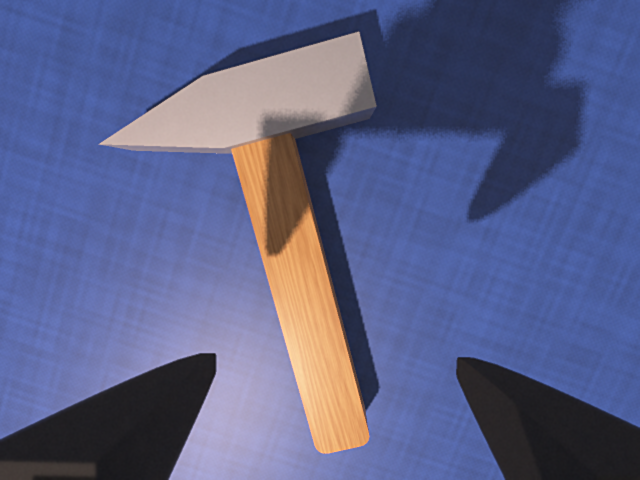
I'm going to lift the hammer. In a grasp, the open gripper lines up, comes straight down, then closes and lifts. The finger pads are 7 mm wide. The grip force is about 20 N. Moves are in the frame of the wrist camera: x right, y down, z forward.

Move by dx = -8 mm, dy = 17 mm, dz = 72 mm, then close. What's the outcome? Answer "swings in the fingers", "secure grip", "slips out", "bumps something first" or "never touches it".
swings in the fingers
